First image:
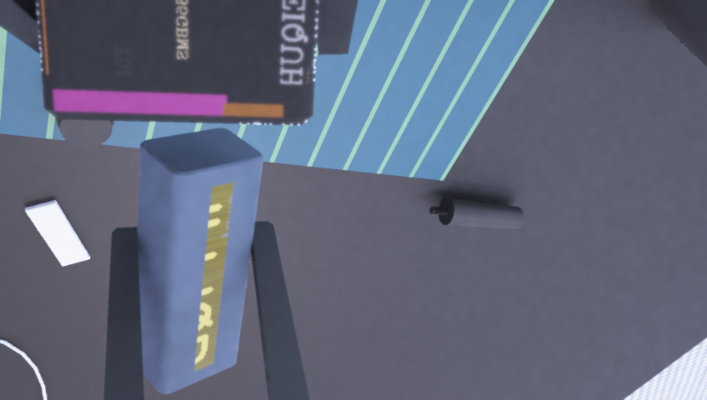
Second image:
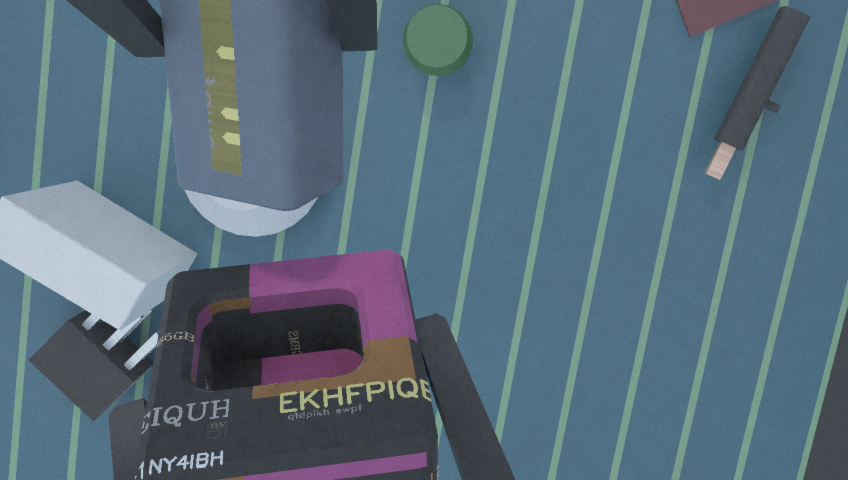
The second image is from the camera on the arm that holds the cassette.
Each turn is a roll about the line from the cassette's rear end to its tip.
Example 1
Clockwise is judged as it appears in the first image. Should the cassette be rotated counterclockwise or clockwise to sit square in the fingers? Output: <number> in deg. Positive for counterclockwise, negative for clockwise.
-26
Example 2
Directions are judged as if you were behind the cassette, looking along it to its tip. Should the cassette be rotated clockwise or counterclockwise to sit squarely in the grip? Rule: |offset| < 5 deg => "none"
counterclockwise
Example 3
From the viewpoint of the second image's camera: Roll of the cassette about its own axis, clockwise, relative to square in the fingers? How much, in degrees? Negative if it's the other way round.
26
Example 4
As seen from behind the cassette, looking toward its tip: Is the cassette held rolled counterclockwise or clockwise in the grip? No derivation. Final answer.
clockwise
